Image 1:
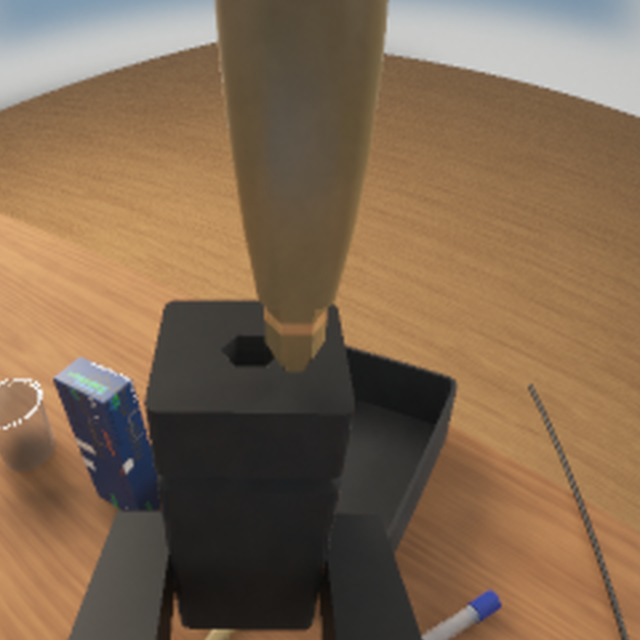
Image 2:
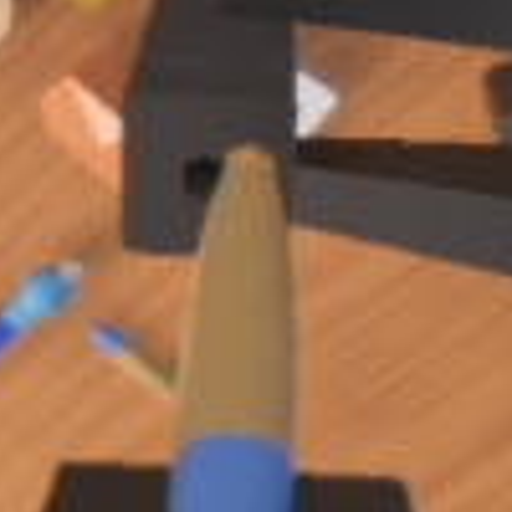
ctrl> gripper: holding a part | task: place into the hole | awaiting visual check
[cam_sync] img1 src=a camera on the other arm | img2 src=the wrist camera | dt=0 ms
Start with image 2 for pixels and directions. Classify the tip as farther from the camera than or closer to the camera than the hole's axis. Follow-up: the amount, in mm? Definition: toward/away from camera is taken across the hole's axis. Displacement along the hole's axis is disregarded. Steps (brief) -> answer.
Image 2: tip at (249, 154), hole at (206, 179)
Image 1: tip at (294, 363), hole at (250, 349)
Let g be the gap along the axis, d the offset away from image 2's camera, and s the offset to the right in image 2
s ≈ 3.3 mm
In image 2 it looks -2.4 mm out along the axis: 0.45 g + 0.89 d - 0.03 s = -2.4
In image 1 it looks -0.9 mm out along the axis: 0.79 g + 0.02 d - 0.61 s = -0.9
Solving: g = 1.5 mm, d = -3.3 mm
So: closer, 3.3 mm
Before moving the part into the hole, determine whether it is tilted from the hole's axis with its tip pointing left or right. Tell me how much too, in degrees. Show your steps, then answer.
Tip at (249, 154)
30 mm back along its center line: (237, 383)
If it were straight, that would be at (239, 372)
The difference has a component of 0.6 px left
At about 16.74 px/mm, that's 0.6 / 16.74 = 0.0 mm
Its back end leans asin(0.0 / 30) = 0° that way
So: 0 deg
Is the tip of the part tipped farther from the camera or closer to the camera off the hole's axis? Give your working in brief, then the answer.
If it were straight, the part would be seen about 25° from end-on
It's seen about 27° from end-on
Its back end leans 27 - 25 = 2° farther from the camera, so its tip points closer to the camera
So: closer
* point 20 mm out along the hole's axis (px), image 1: (253, 96)
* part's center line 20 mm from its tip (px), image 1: (300, 87)
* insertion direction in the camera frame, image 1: [0.00, 0.68, 0.73]
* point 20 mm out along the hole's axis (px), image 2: (191, 309)
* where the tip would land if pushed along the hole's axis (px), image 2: (250, 147)
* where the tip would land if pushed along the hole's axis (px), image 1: (293, 378)
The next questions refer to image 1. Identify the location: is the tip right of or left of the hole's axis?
right
